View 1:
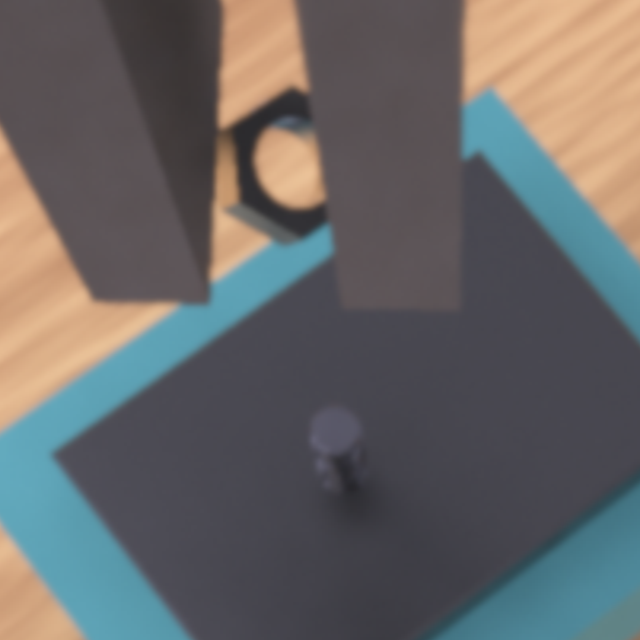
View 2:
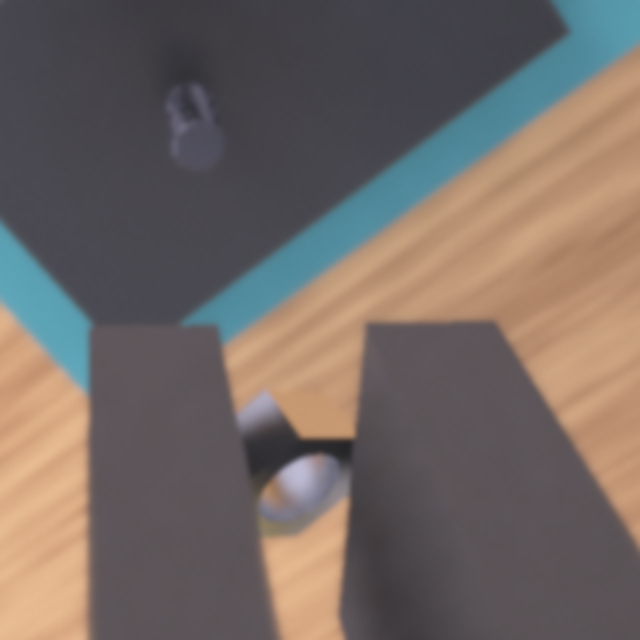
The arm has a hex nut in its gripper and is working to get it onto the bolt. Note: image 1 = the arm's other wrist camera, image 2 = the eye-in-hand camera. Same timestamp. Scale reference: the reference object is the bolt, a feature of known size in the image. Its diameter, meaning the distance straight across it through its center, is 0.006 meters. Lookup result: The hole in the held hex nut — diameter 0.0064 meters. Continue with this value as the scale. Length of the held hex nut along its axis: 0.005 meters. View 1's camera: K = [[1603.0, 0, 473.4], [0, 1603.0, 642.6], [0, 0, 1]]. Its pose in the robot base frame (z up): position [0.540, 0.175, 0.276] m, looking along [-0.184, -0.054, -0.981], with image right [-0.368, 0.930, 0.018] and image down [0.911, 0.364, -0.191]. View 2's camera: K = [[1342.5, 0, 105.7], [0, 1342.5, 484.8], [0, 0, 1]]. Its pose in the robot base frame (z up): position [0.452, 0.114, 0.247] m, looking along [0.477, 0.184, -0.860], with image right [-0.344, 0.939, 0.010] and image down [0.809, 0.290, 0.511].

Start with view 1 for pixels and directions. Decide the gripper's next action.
Tilt the hex nut's back end 19° left and 23° away from the camera, pivoting on its leading end. Shift the hex nut 2 mm away from the camera. Then guide it straight on.
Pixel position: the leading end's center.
(276, 172)
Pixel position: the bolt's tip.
(335, 429)
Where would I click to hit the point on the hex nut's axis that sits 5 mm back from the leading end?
(297, 163)
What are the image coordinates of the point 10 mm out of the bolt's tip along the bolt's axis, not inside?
(328, 400)
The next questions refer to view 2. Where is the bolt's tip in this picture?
(199, 146)
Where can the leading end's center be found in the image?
(263, 440)
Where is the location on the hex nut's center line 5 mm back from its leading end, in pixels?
(298, 488)
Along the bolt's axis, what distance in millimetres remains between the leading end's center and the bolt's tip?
66 mm
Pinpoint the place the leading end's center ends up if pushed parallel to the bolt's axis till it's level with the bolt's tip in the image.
(199, 161)
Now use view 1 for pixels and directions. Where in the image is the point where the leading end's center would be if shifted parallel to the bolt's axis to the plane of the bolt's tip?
(335, 443)
